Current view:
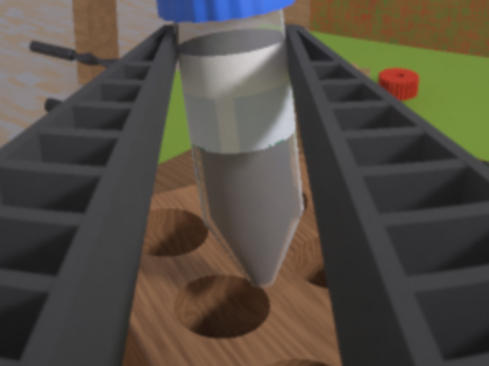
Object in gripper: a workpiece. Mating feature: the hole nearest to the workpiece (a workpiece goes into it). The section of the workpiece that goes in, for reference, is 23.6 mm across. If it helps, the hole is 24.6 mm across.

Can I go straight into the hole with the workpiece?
No. Swing the workpiece's top 7° to the right and 7° nearer to the camera, pivoting on its leading end. Shift the workpiece 10.0 mm to the left and 1.0 mm nearer to the camera. Then guide it straight in.
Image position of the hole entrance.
[221, 305]
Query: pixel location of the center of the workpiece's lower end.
[262, 281]
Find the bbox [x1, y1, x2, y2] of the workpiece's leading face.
[250, 274, 274, 288]
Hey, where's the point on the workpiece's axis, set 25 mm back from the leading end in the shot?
[251, 198]
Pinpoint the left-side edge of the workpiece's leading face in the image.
[250, 282]
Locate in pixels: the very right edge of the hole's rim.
[270, 305]
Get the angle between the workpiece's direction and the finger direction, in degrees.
97
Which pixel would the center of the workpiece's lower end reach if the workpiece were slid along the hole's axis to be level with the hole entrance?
[261, 302]
